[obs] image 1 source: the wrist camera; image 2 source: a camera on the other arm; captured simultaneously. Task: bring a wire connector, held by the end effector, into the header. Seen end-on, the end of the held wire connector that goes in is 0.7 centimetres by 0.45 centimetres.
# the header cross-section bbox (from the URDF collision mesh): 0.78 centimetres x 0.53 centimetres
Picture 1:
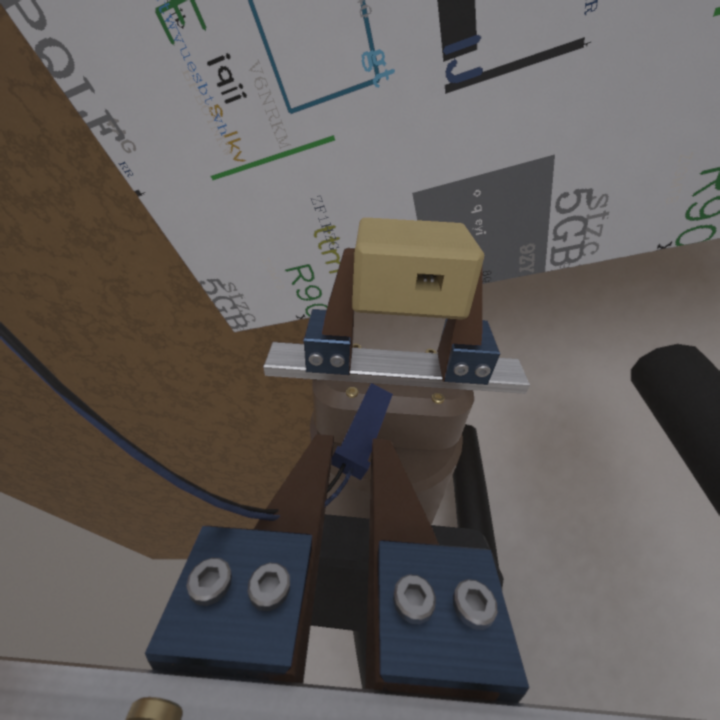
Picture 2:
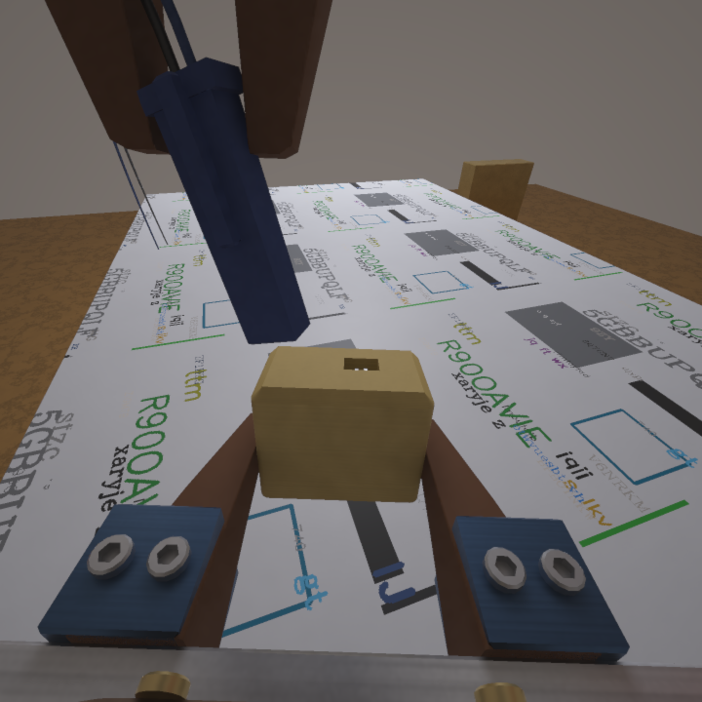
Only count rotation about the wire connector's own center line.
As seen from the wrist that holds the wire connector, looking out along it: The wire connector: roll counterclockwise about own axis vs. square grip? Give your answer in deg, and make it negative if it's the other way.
-16.7

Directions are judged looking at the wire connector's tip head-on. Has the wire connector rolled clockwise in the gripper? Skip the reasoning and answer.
no

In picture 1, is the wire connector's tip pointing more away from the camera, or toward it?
away
